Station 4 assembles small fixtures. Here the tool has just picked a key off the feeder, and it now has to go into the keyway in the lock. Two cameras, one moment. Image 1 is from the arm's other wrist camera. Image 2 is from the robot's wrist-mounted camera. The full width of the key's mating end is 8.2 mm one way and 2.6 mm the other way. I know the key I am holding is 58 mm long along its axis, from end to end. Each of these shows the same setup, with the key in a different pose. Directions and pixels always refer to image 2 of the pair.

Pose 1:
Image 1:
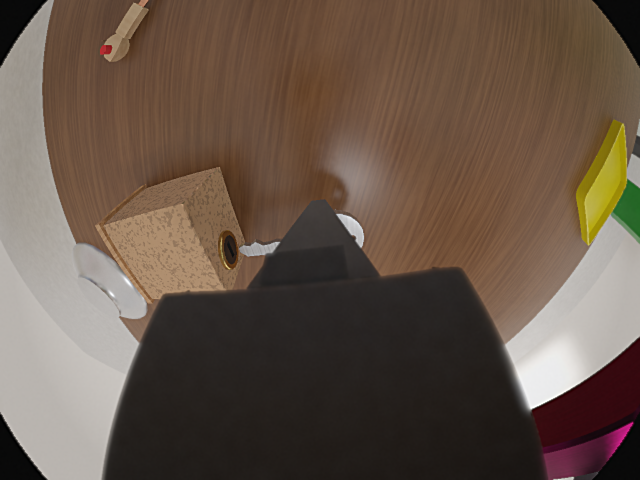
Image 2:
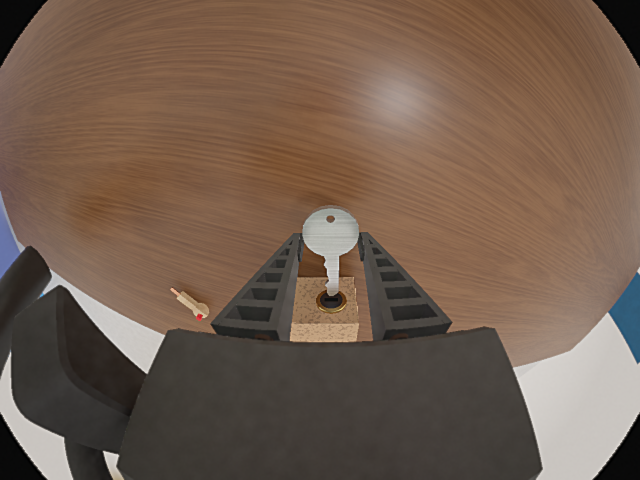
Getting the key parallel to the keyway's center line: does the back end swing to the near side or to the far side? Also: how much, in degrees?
0°
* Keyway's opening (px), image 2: (331, 299)
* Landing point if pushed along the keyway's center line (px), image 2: (331, 299)

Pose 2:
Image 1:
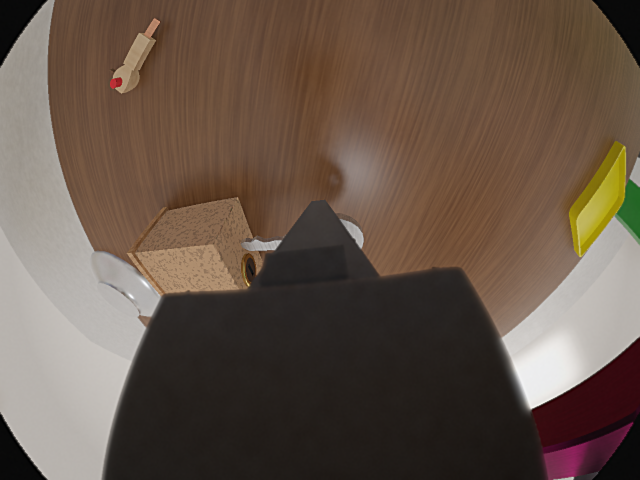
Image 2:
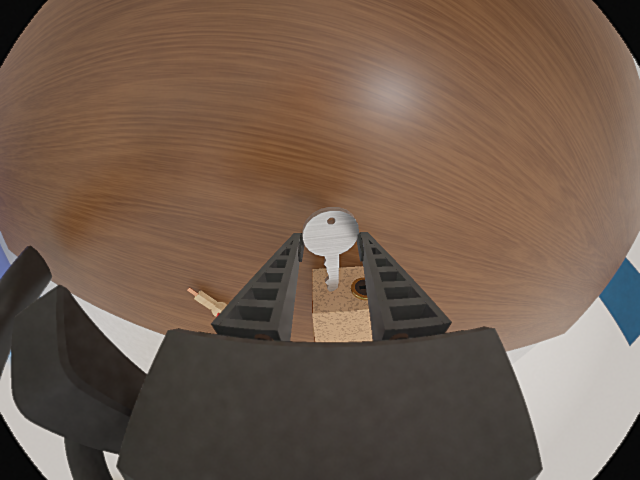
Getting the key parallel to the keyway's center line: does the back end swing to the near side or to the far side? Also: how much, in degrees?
Far side, 4°
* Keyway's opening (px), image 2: (365, 287)
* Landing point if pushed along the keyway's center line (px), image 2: (331, 293)

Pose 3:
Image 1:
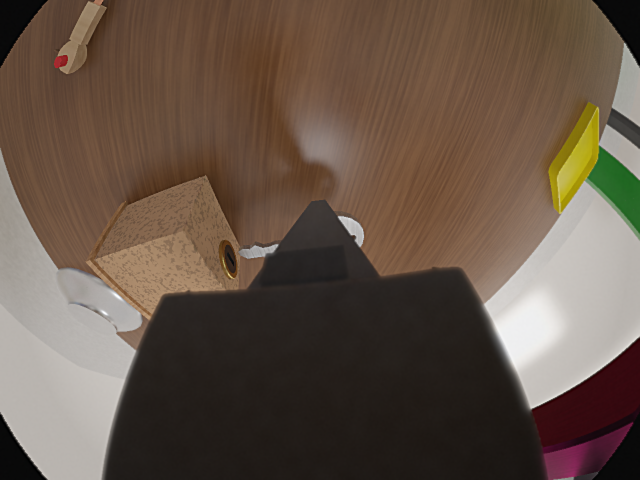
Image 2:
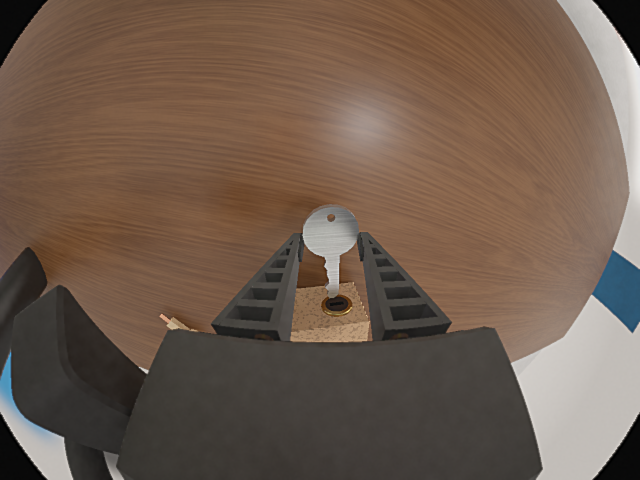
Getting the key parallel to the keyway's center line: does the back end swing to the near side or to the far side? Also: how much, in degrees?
Far side, 5°
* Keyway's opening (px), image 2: (336, 303)
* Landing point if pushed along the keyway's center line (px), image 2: (331, 303)

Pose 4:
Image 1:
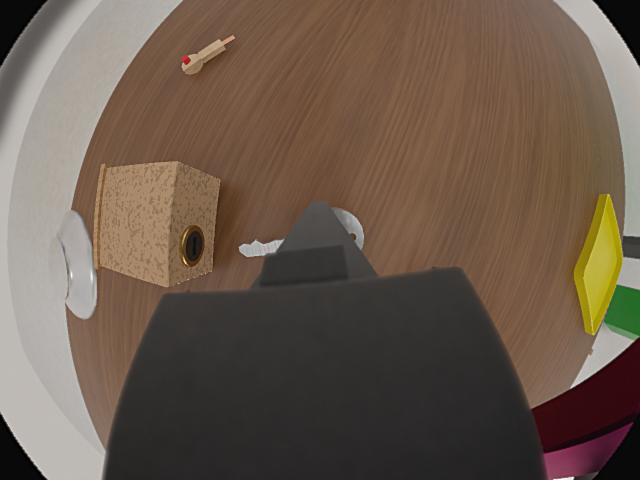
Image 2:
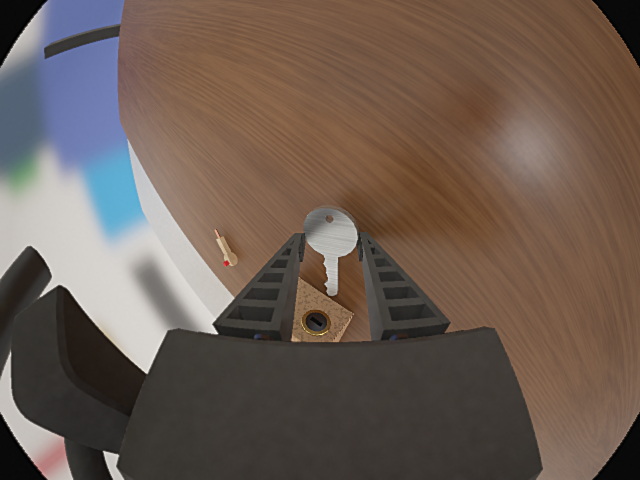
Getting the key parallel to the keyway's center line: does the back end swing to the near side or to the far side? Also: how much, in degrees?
Near side, 5°
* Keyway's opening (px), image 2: (316, 321)
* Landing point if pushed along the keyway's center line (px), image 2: (326, 310)
